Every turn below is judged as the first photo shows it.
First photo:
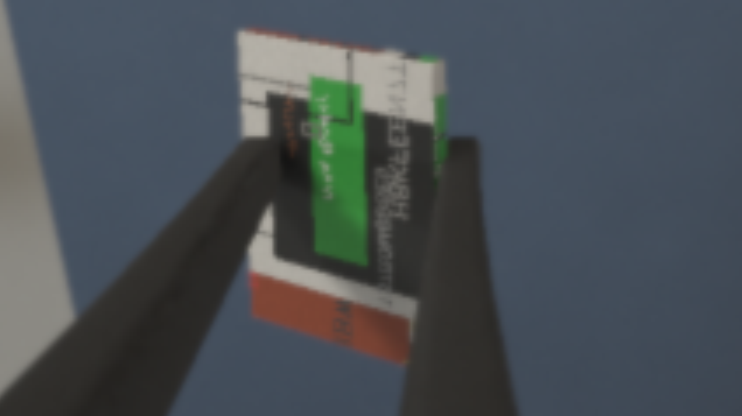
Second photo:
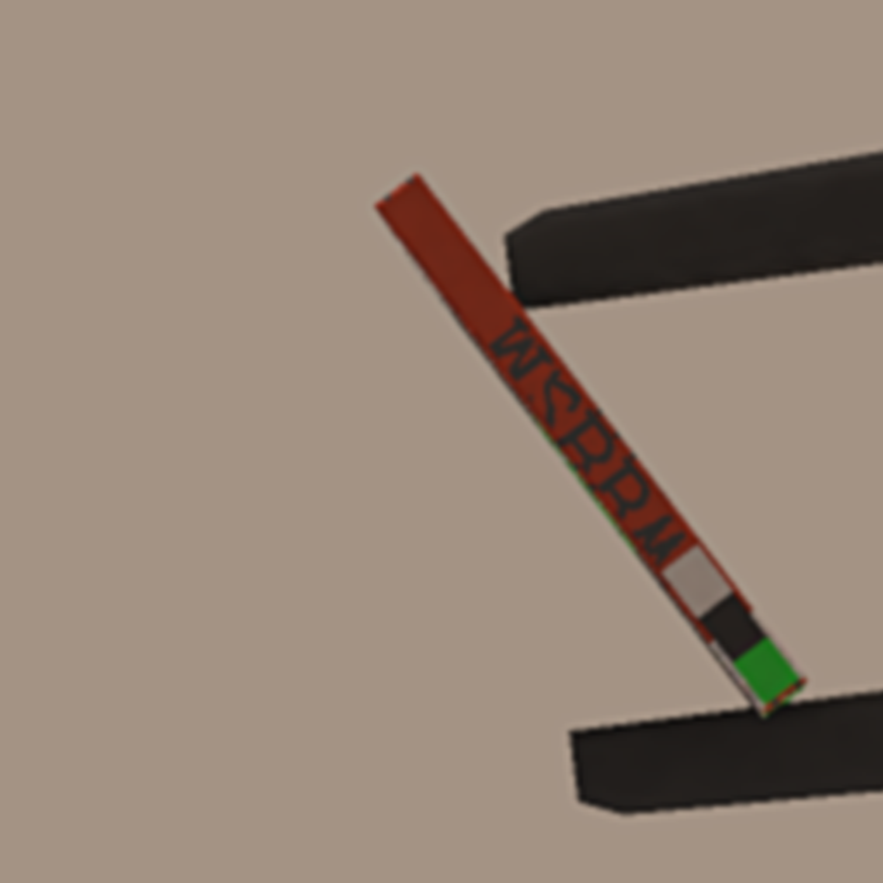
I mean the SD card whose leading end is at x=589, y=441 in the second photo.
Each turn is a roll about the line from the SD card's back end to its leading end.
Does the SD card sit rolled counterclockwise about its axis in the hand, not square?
No
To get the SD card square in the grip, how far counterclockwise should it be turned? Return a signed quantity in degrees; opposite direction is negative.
+30
